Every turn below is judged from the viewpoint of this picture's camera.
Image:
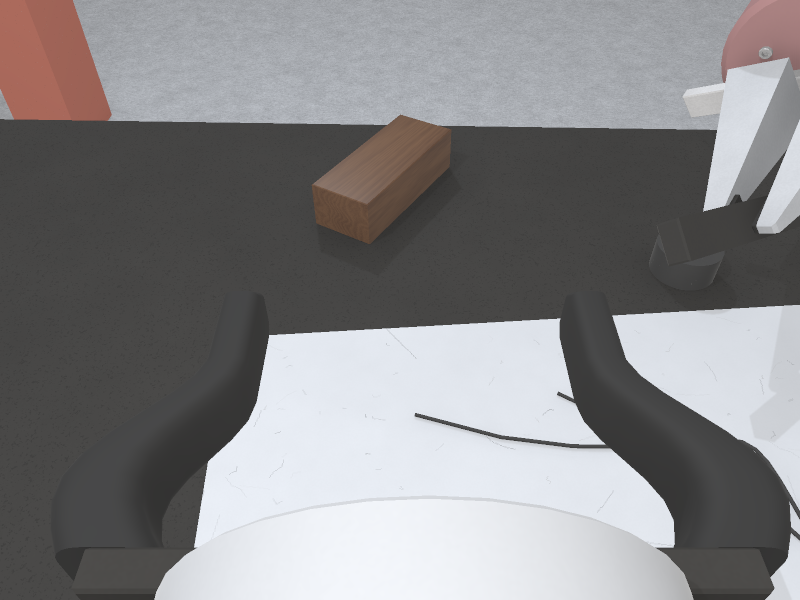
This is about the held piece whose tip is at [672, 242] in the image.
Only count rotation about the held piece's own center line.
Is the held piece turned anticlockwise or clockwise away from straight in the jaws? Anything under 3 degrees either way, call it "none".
Anticlockwise
